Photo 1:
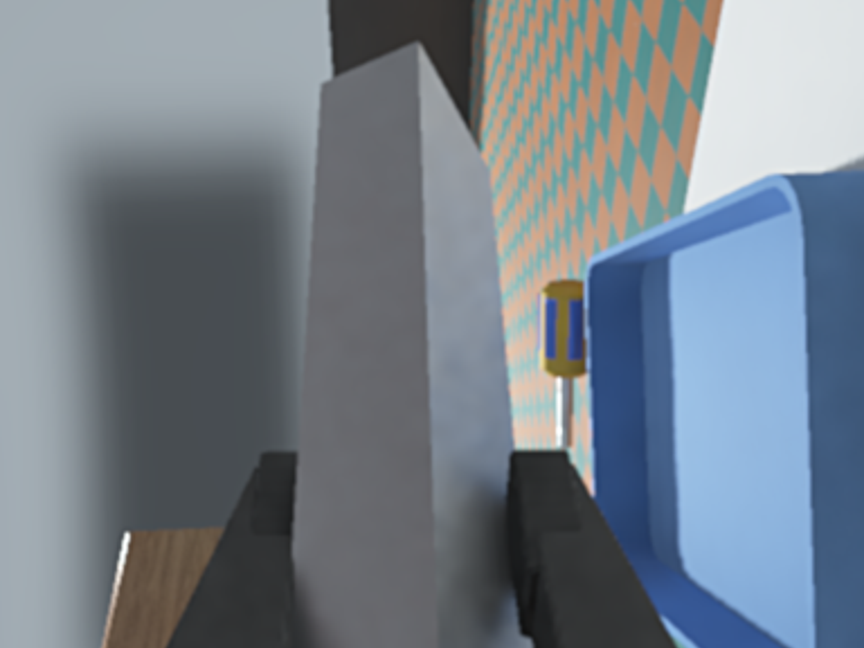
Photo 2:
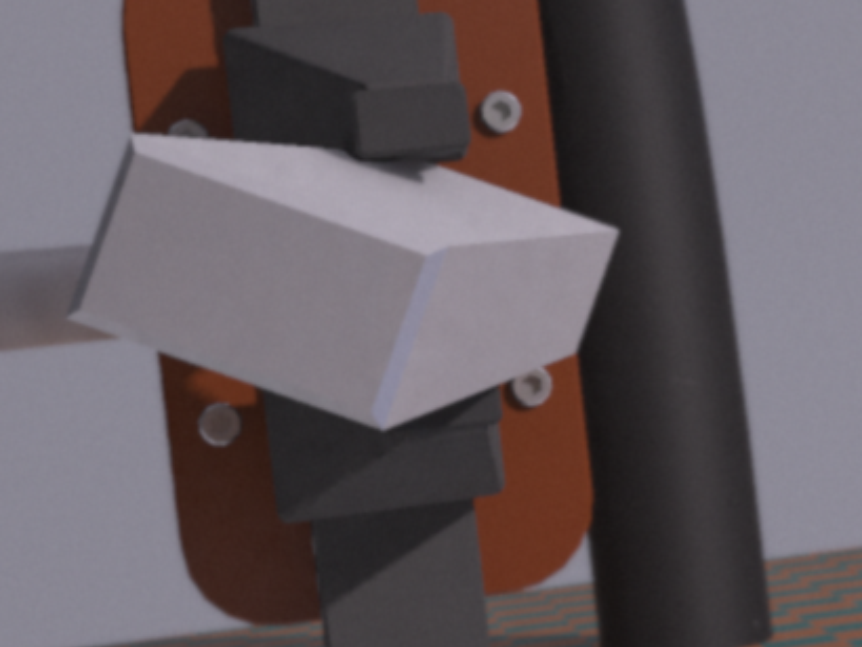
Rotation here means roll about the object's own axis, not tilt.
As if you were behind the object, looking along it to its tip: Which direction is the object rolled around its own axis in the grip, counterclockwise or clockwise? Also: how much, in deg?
26° counterclockwise
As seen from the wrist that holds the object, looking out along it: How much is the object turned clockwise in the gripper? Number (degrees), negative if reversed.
-26
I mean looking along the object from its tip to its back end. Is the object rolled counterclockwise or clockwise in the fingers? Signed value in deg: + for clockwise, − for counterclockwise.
26
